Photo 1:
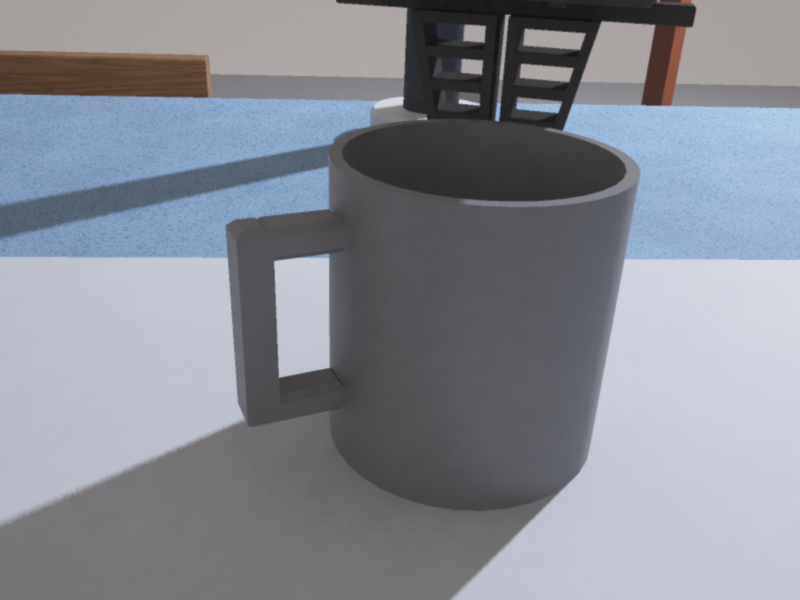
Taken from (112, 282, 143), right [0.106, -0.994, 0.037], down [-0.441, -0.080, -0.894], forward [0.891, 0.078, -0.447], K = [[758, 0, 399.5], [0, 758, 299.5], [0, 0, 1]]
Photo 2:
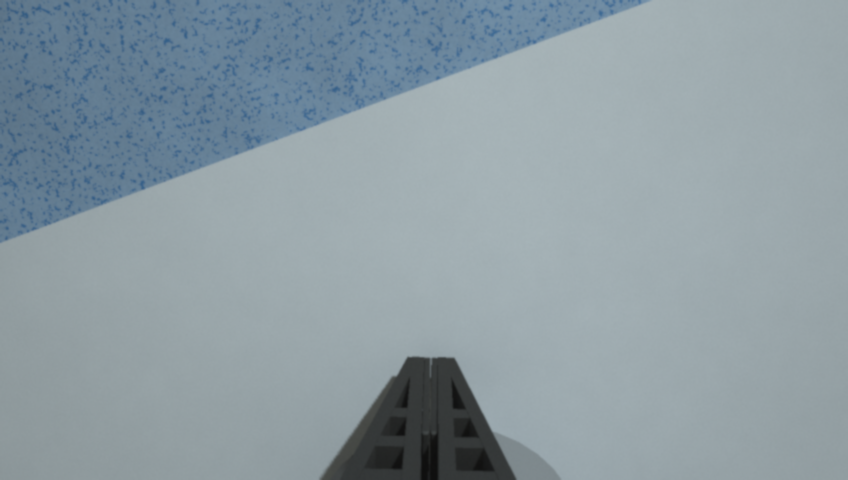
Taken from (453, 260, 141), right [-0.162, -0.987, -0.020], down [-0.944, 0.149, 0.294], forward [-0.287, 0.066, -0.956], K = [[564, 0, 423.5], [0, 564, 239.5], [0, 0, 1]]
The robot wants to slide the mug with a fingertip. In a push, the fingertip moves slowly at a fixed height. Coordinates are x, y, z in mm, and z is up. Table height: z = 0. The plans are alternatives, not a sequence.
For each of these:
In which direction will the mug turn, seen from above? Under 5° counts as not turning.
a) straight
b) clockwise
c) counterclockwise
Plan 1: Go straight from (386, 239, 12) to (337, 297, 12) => c
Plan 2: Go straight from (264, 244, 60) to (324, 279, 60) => c
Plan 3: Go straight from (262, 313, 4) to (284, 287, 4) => c
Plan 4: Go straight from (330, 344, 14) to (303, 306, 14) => c
